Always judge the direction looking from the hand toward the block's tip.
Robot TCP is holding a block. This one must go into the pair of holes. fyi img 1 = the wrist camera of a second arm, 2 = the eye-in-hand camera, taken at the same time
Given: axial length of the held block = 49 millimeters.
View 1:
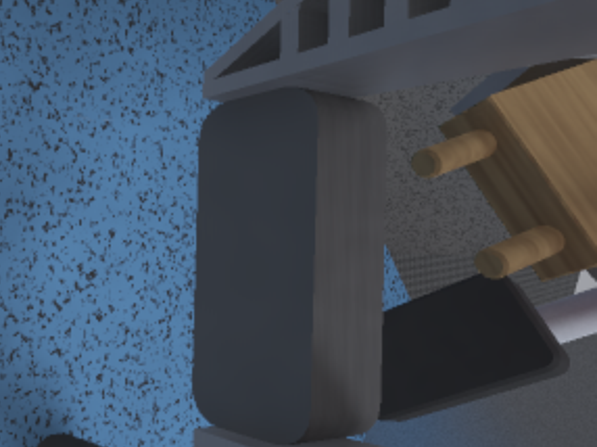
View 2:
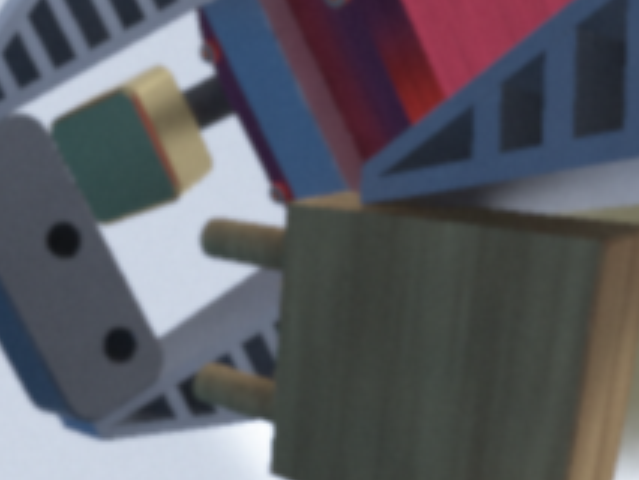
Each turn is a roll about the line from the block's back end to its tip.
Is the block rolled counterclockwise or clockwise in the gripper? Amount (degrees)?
Counterclockwise, 14.2°
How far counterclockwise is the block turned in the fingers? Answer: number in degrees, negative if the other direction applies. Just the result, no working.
14.2
